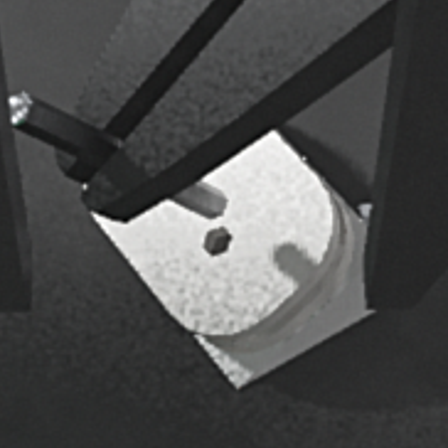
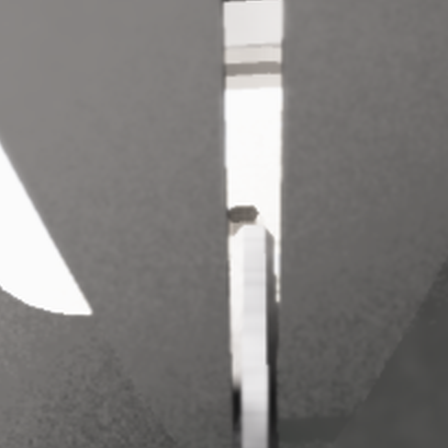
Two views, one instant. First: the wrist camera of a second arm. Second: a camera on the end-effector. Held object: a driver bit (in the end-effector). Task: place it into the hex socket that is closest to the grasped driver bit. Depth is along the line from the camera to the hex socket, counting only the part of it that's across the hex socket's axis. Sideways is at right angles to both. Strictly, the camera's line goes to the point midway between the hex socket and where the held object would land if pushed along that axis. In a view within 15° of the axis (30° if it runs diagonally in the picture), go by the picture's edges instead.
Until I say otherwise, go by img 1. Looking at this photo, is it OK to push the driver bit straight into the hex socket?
No. Swing the driver bit's back end 10.0° toward the top of the picture and 4.0° nearer to the camera, pivoting on its tip. Twist it 2.8° anticlockwise, as seen from its back end. Shift the driver bit 3 mm toward the bottom of the picture and 1 mm further from the camera. Then guide it straight in.
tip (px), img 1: (216, 205)
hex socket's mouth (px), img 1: (217, 241)
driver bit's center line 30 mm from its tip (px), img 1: (55, 127)
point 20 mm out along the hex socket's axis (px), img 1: (142, 178)
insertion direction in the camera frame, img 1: [0.43, 0.35, 0.83]
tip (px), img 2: (254, 236)
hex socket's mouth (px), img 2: (243, 221)
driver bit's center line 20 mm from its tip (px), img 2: (254, 411)
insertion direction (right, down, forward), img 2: [-0.05, -0.70, 0.71]
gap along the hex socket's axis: 7 mm
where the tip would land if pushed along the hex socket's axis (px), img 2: (251, 191)
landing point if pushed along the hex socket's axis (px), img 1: (241, 227)
